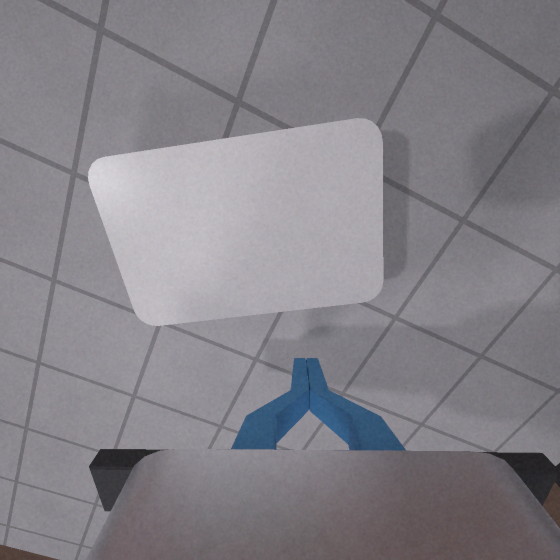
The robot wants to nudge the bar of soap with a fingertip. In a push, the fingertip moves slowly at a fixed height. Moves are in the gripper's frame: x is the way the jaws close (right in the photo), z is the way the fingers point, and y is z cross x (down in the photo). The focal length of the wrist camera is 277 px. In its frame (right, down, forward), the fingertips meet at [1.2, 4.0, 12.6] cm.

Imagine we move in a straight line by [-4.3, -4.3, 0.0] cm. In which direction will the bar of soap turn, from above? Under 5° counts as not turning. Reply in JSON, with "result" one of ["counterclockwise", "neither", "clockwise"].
{"result": "clockwise"}

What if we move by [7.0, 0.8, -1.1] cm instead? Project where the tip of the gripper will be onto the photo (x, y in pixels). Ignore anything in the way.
[472, 401]

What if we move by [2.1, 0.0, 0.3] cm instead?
[349, 363]

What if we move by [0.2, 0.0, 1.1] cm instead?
[308, 353]

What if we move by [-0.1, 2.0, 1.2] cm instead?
[300, 384]

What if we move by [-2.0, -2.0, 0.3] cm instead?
[260, 327]

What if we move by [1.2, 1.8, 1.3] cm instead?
[325, 380]
